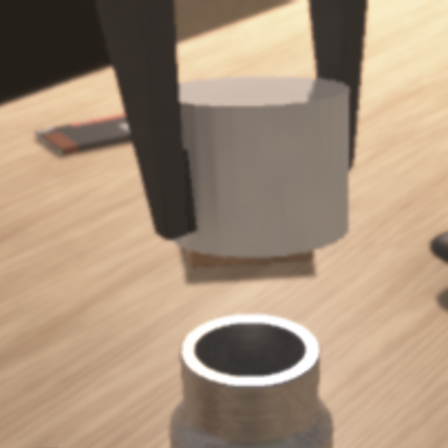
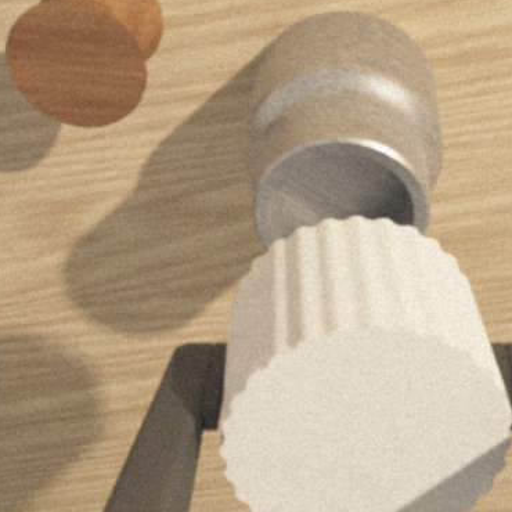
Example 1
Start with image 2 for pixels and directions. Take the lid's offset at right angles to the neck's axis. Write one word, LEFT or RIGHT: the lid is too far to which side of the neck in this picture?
RIGHT
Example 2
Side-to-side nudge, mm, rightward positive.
-2.4 mm
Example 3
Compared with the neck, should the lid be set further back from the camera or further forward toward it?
Further forward
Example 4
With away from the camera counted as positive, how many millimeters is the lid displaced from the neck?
0.9 mm
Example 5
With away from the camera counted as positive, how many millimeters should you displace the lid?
-0.9 mm
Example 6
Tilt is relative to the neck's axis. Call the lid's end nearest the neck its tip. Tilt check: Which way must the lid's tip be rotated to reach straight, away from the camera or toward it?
The tip must be rotated 7° toward the camera.
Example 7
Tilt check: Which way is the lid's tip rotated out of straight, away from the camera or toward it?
The tip is rotated 7° away from the camera.
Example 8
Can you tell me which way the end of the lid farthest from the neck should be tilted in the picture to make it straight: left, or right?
Left
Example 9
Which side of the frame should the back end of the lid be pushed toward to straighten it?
Left
